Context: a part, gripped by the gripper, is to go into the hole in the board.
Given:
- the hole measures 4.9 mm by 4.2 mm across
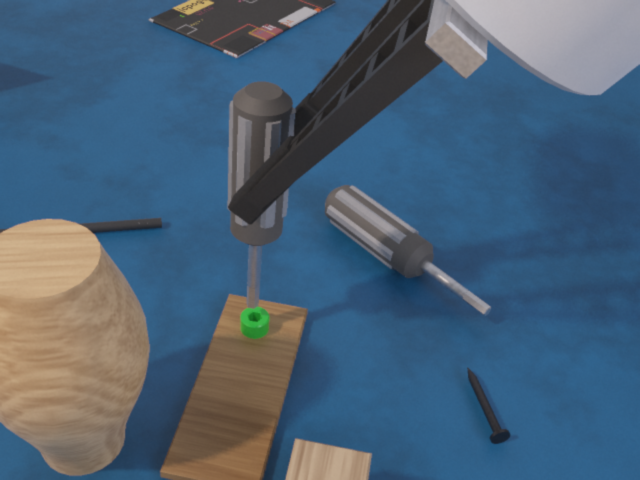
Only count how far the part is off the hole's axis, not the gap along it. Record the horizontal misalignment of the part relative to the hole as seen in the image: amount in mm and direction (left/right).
0.9 mm left

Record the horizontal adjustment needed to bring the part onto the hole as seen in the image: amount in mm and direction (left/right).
0.9 mm right
